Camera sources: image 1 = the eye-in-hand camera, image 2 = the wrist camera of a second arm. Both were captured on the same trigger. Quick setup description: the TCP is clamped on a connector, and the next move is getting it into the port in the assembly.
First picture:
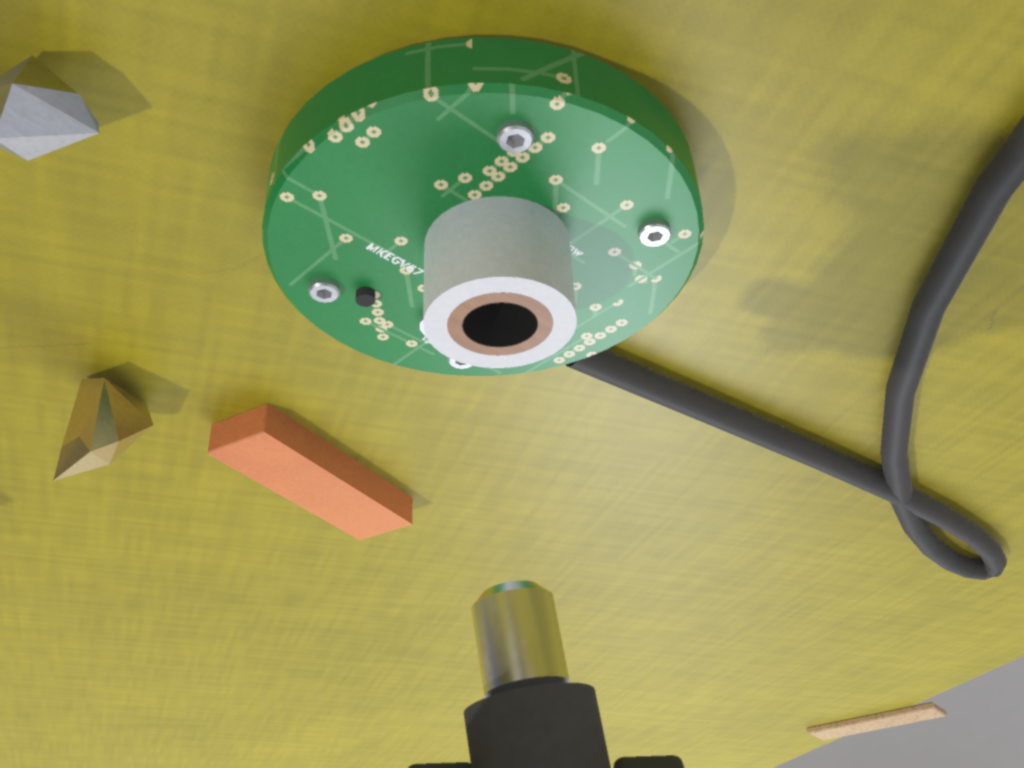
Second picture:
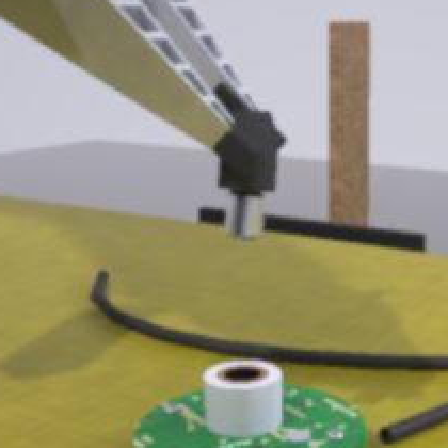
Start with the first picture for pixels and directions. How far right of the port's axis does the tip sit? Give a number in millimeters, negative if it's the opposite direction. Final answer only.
0.0

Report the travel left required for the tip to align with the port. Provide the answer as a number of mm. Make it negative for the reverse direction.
0.0

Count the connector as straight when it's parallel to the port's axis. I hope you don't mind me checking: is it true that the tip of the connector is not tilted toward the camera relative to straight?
No

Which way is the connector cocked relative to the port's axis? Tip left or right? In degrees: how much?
7.5° left

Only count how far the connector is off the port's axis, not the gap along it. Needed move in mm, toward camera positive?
1.3 mm

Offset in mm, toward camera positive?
-1.3 mm
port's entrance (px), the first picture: (500, 325)
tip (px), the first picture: (510, 591)
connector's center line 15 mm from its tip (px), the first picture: (530, 710)
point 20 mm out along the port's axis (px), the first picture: (504, 443)
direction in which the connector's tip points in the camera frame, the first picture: [-0.17, -0.86, 0.49]
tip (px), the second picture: (243, 239)
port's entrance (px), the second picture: (242, 374)
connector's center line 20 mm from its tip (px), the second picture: (247, 167)
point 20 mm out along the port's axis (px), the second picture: (240, 309)
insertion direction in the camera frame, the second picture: [-0.01, 0.96, 0.28]
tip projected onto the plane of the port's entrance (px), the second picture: (247, 374)
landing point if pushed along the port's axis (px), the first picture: (500, 330)

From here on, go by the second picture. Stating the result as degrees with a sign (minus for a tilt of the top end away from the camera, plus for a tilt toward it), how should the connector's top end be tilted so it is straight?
+6.2°

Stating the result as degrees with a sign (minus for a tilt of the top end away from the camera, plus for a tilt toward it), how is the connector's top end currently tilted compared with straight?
-6.2°
